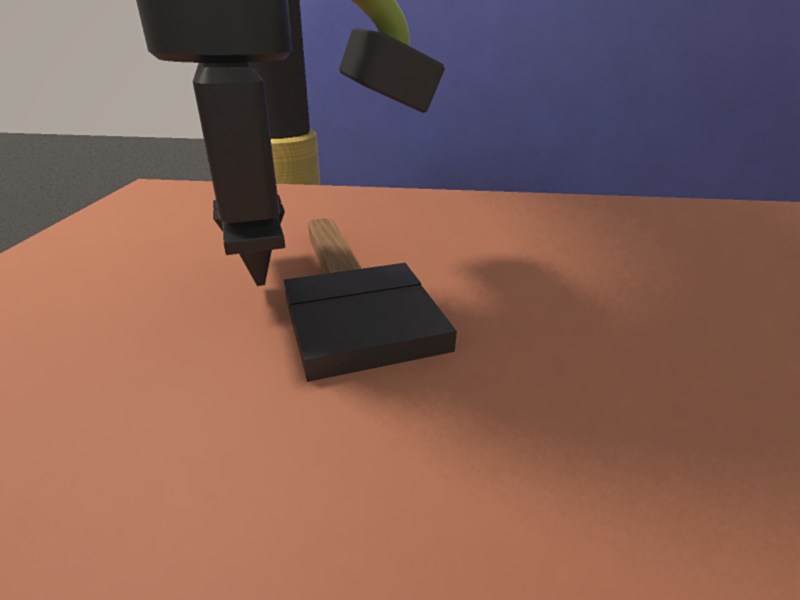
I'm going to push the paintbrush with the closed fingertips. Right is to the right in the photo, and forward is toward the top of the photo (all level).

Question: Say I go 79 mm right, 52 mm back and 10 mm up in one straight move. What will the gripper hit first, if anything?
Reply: The paintbrush
